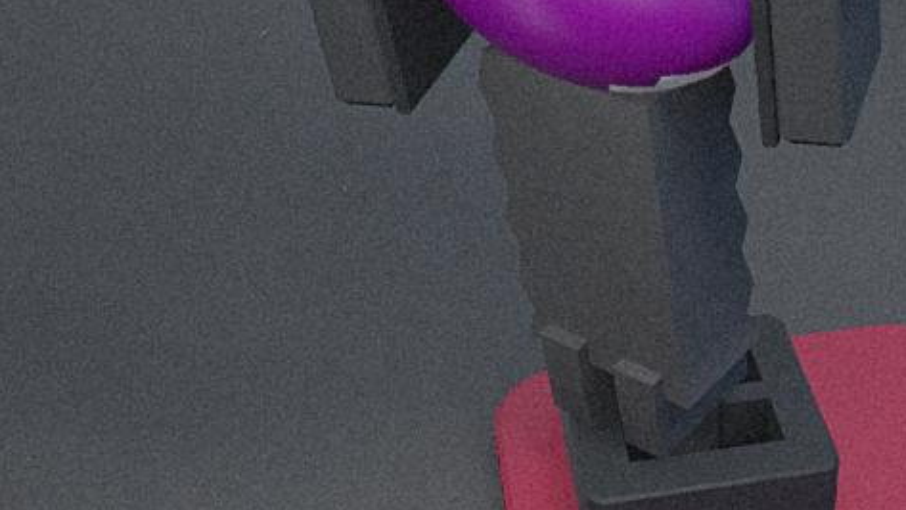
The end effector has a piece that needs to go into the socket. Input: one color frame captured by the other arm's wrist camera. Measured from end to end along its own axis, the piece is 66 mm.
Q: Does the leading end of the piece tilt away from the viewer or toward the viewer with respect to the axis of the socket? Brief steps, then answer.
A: If it were straight, the piece would be seen about 49° from end-on
It's seen about 46° from end-on
Its upper end leans 49 - 46 = 3° toward the viewer, so its leading end points away from the viewer
Final answer: Away

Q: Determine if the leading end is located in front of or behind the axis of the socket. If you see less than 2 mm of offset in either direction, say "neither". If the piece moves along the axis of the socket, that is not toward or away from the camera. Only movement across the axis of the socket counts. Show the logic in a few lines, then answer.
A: Leading end at (652, 392), socket at (692, 399)
Gap along the axis ≈ 1.9 mm
Pushed straight in, it lands at (652, 405)
Its miss has a component of 6.2 px toward the viewer
Scale that way ≈ 5.67 px/mm
Offset = 6.2 / 5.67 = 1.1 mm
Final answer: neither

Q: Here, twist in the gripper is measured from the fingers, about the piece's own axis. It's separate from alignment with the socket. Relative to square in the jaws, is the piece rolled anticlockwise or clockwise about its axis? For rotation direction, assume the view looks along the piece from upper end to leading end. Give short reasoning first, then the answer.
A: Across its leading end, its midline runs from (602, 369) to (704, 417)
Square in the fingers, that would run from (590, 384) to (715, 401)
So it's rolled about 21° clockwise
Final answer: Clockwise

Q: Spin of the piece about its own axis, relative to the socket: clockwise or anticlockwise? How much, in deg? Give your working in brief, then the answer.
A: Across its leading end, its midline runs from (602, 369) to (704, 417)
Matched to the socket, that would run from (640, 350) to (665, 438)
So it's rolled about 40° anticlockwise
Final answer: 40 deg anticlockwise
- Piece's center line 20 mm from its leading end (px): (632, 259)
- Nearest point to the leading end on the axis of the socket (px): (692, 386)
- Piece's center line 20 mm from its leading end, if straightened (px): (652, 252)
